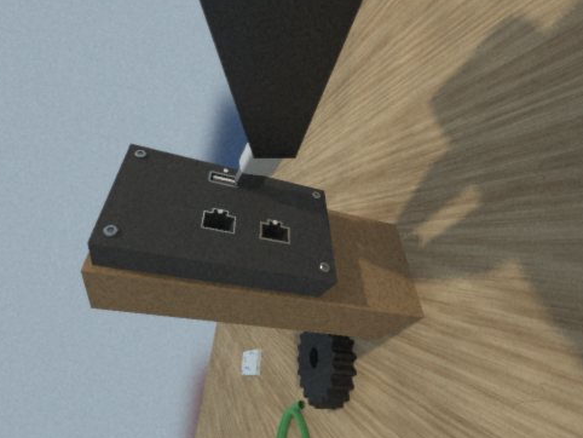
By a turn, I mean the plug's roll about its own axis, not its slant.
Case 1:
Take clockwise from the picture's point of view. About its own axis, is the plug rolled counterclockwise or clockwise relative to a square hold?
Counterclockwise
